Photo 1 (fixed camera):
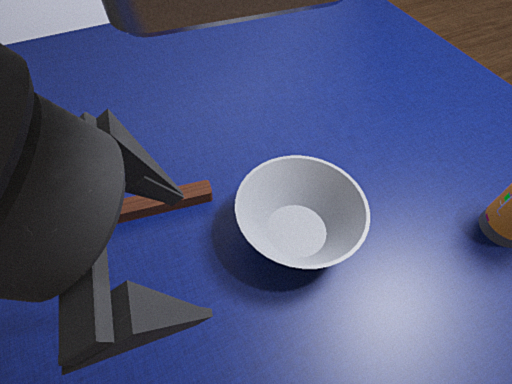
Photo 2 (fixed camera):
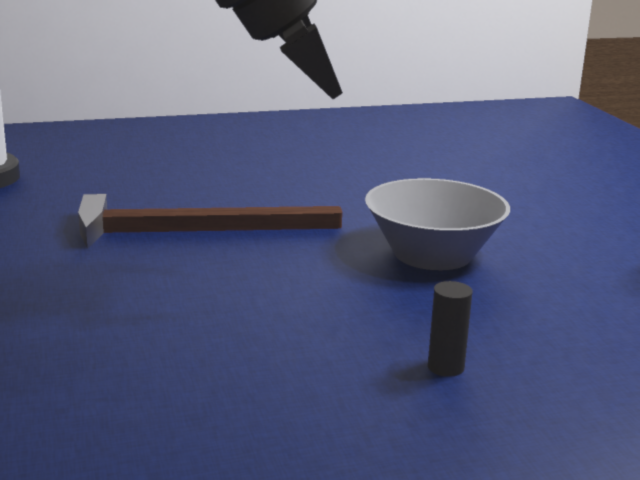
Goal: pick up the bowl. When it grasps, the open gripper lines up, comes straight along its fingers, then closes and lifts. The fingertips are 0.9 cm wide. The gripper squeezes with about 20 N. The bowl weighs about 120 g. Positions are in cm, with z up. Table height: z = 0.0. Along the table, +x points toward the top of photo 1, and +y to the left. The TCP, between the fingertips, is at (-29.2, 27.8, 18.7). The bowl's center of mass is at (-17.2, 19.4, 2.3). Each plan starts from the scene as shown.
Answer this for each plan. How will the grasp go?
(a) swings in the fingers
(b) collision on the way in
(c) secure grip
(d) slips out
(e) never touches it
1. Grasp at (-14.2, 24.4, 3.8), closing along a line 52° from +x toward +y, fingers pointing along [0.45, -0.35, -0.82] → a
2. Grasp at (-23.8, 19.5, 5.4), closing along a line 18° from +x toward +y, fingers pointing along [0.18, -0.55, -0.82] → d
